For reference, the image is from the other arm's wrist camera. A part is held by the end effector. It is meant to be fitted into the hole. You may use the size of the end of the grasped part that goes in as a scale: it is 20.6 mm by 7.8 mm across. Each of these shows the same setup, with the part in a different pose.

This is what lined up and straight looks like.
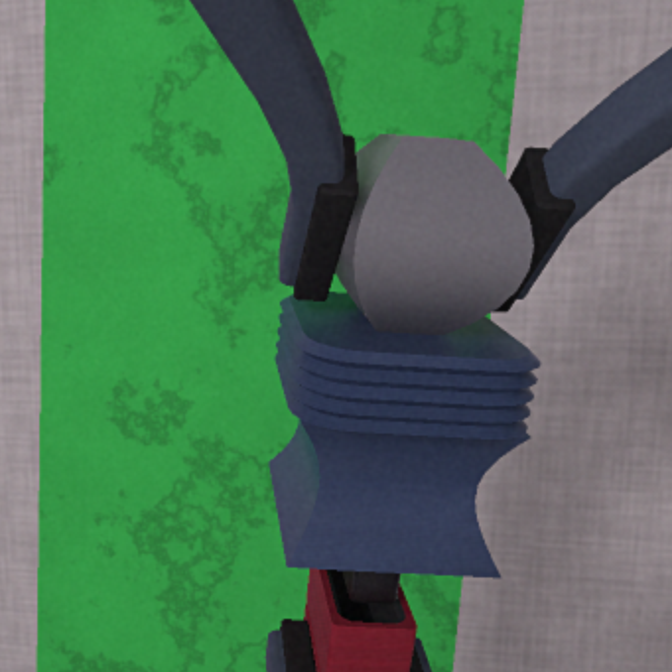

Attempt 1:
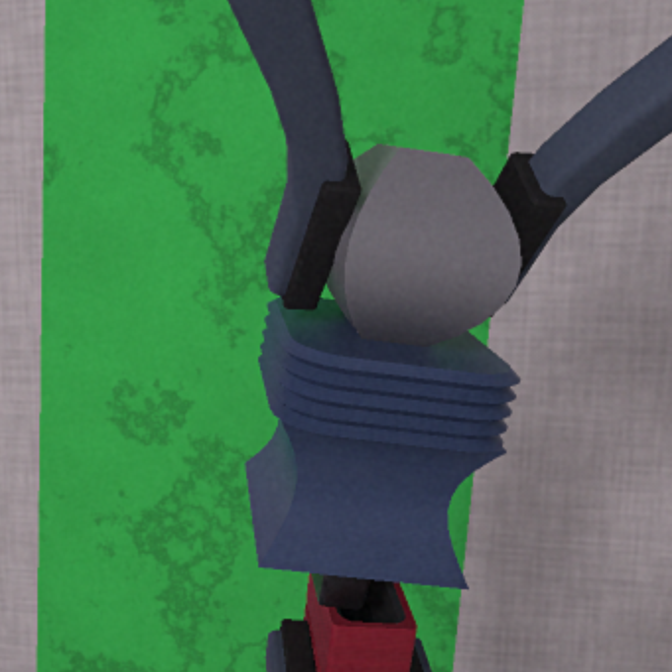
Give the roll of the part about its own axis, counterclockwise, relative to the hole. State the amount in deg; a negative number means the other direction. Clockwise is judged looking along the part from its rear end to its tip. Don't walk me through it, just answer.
+1

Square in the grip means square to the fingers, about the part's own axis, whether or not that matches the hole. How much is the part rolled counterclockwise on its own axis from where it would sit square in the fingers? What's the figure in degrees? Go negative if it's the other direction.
-8
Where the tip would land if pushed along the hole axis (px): [331, 577]
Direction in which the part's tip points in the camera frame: [-0.13, 0.94, 0.32]

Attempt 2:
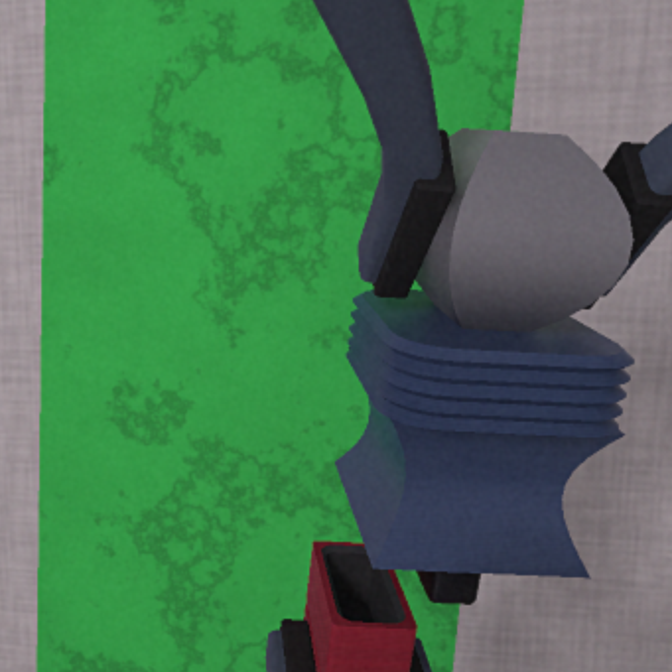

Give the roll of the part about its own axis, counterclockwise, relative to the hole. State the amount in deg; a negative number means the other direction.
0

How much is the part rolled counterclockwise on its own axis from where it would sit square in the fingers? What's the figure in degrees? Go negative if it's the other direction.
0
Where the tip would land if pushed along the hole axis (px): [433, 589]
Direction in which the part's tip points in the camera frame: [-0.06, 0.94, 0.33]

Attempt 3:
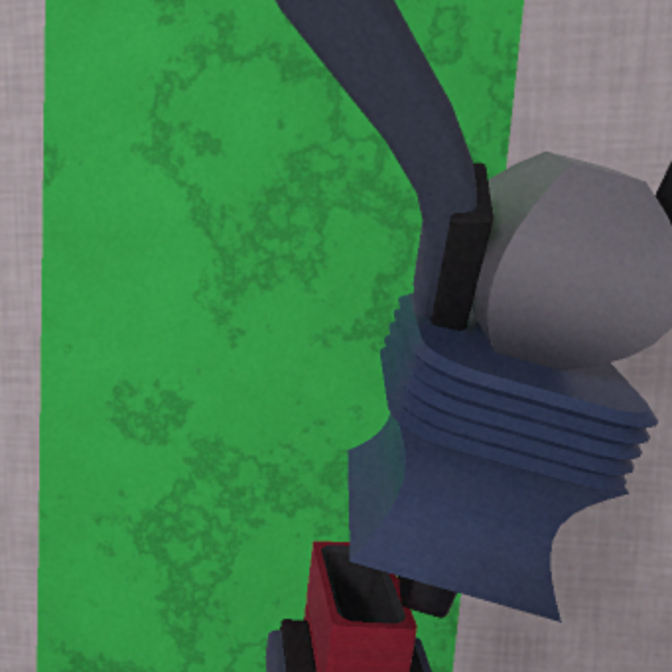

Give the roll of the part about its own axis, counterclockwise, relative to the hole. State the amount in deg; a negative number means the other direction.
-8

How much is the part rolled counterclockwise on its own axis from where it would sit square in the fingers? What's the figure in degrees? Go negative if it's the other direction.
-1
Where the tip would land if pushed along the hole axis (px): [416, 584]
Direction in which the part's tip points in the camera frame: [-0.24, 0.89, 0.40]

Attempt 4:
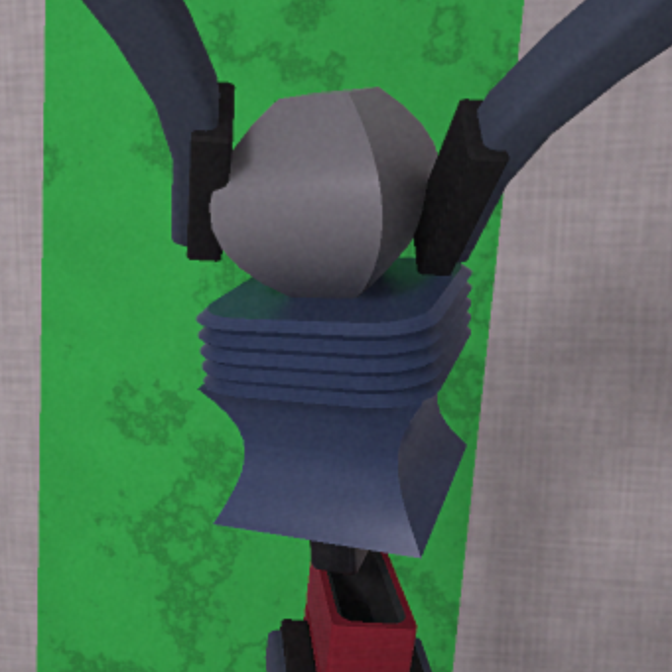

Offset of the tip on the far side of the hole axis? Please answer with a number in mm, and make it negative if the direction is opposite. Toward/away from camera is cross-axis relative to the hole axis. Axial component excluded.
-1.2

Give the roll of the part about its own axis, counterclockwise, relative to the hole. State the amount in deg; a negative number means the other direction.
-26

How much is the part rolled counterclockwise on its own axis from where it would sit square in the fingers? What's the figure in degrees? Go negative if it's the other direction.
-26
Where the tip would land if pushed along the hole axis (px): [345, 581]
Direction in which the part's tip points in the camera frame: [0.10, 0.93, 0.36]

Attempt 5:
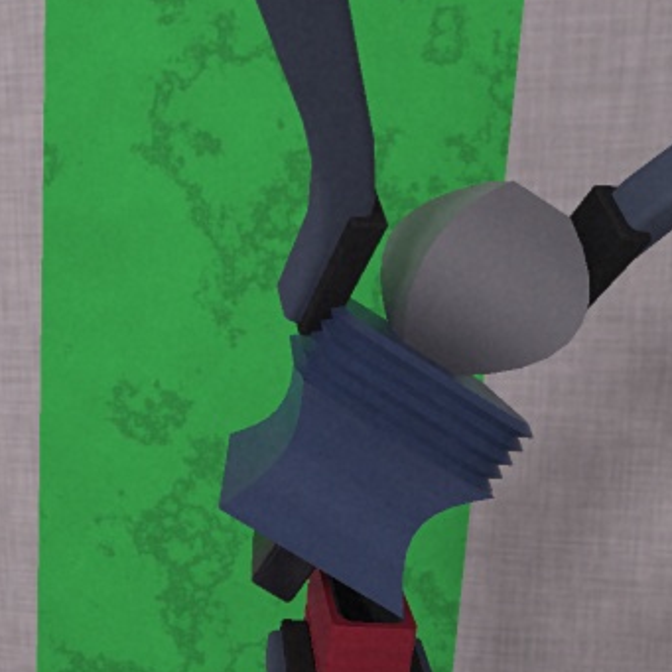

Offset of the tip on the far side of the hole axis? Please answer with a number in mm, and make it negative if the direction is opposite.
-3.9

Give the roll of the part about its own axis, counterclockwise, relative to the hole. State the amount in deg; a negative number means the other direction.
-6

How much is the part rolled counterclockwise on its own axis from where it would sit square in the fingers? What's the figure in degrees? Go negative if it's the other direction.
-20
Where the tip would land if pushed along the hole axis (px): [268, 578]
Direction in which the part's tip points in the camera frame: [-0.52, 0.82, 0.24]

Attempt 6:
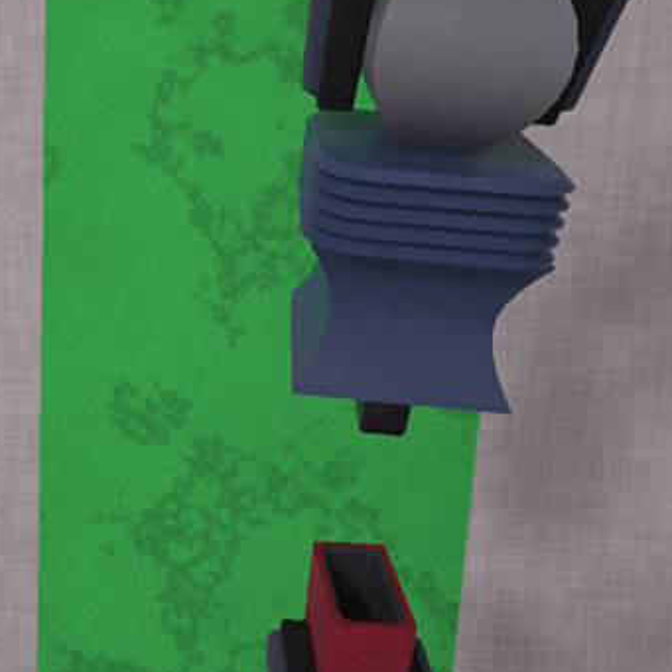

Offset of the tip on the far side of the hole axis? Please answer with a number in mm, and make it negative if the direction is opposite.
+8.7

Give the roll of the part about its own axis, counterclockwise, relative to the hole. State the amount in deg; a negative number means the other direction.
-4

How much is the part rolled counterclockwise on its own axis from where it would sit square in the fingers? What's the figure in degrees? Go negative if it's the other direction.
0
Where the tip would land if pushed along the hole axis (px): [355, 554]
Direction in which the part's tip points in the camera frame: [-0.07, 0.86, 0.51]

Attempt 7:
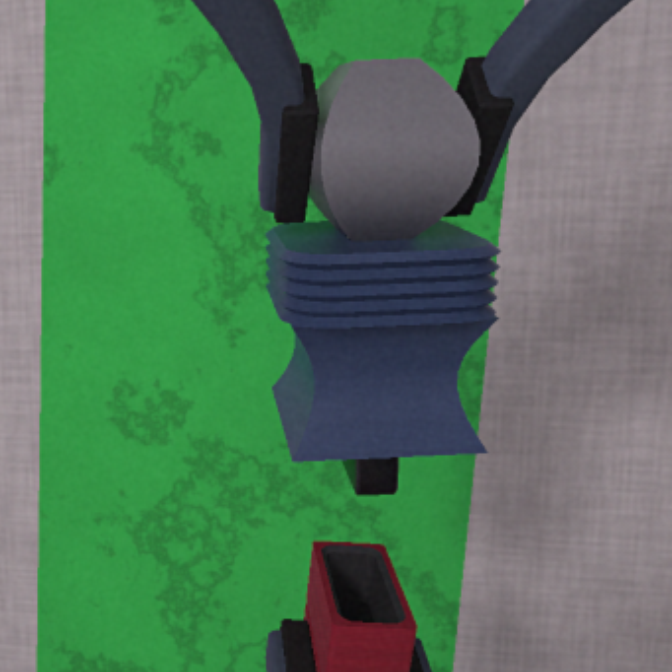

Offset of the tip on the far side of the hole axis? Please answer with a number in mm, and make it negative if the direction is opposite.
+17.2

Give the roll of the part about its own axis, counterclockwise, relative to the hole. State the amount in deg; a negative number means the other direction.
+1

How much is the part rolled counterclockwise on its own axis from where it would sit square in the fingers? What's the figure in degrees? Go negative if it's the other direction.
0
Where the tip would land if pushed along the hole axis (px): [357, 533]
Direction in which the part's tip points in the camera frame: [0.04, 0.94, 0.33]
